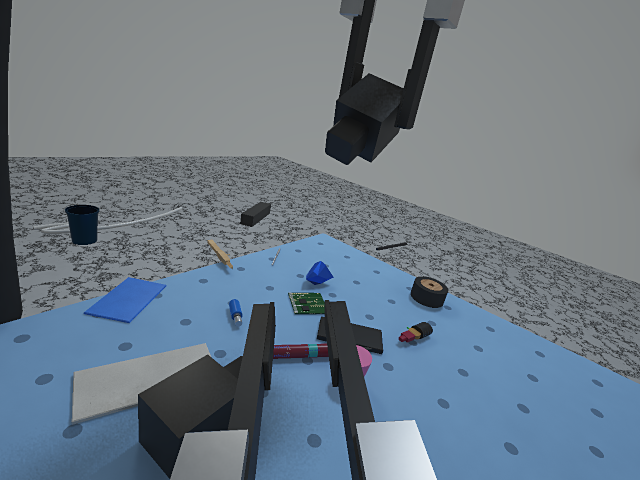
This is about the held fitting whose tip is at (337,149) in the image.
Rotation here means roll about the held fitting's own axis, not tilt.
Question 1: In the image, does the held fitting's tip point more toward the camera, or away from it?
Toward
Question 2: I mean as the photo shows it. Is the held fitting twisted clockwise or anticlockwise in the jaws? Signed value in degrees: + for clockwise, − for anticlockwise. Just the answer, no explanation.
15
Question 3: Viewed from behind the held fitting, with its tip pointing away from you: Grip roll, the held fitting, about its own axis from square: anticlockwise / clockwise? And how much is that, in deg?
Anticlockwise, 15°
